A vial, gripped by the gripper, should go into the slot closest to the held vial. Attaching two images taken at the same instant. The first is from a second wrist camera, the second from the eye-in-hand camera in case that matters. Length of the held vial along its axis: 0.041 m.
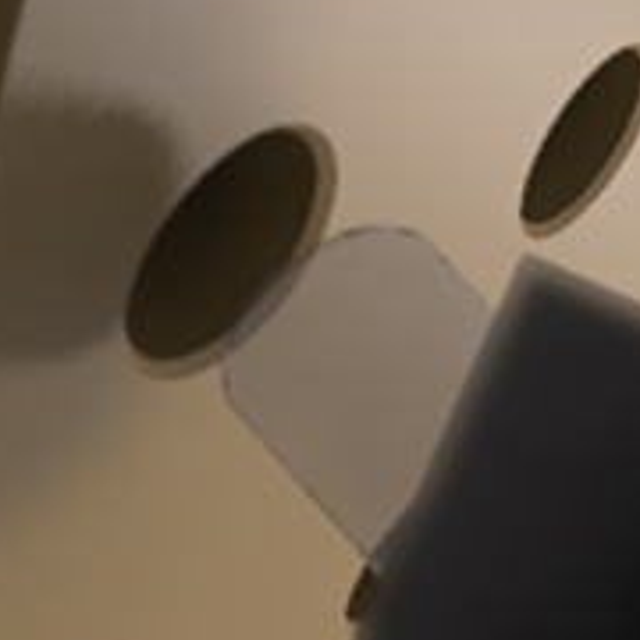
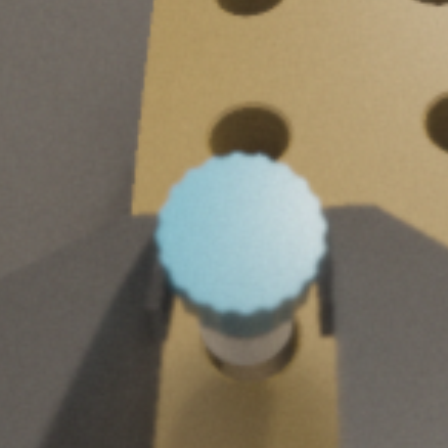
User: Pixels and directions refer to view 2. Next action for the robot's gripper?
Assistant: Tilt the vial's rear end 3 degrees left and 13 degrees to the far side, pivoting on its leading end. Then push it straight in.
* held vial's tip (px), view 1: (324, 315)
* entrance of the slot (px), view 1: (235, 254)
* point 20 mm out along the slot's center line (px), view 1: (527, 457)
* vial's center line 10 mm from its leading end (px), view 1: (438, 440)
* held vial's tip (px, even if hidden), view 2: (245, 320)
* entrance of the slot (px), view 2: (250, 336)
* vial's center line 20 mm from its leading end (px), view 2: (243, 284)
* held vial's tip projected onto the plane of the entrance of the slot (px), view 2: (250, 337)
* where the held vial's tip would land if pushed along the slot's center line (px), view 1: (234, 253)
